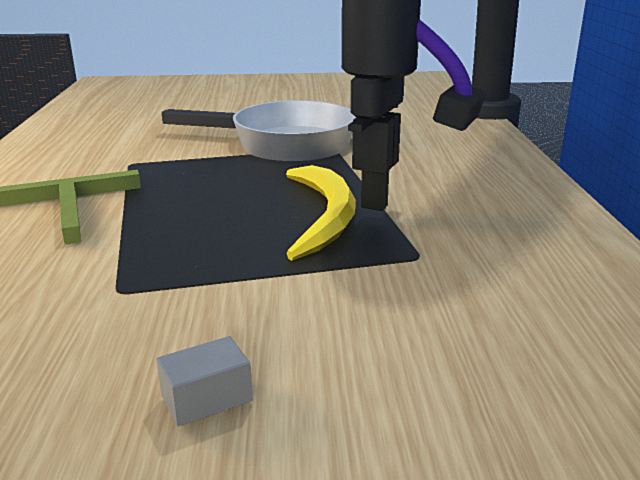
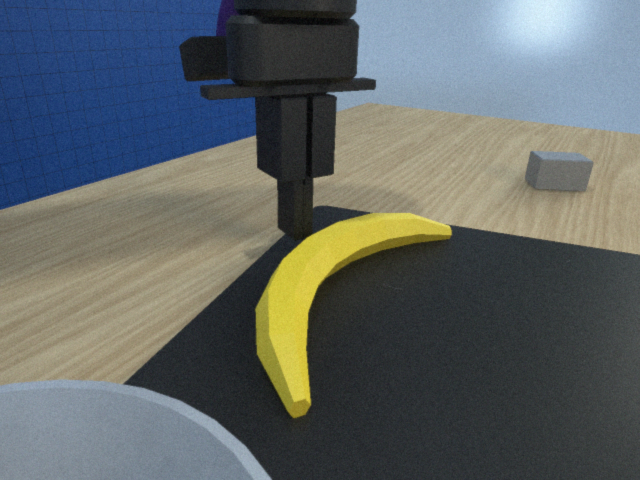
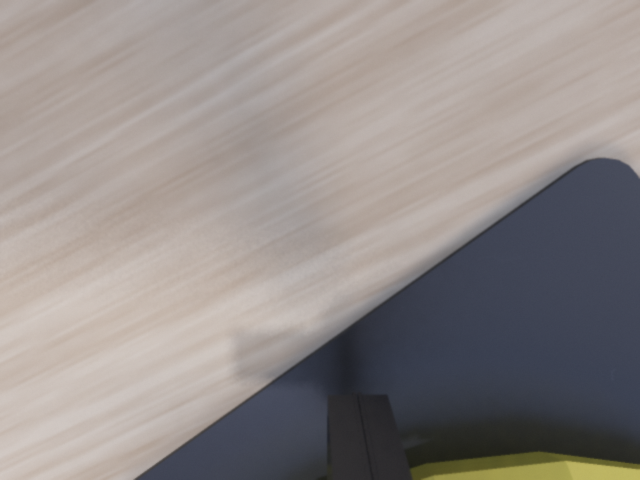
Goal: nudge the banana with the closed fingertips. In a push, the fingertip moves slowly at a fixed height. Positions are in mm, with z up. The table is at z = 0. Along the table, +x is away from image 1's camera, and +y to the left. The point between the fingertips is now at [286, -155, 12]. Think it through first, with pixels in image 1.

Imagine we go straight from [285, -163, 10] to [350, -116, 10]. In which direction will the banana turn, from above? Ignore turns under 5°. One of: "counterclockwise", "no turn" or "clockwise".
Center of mass: [329, 201]
Path: [382, 209] to [331, 184]
Looking along the push, its line passes 29 mm right of the center of mass.
Pushing on the right turns it counterclockwise.
Answer: counterclockwise
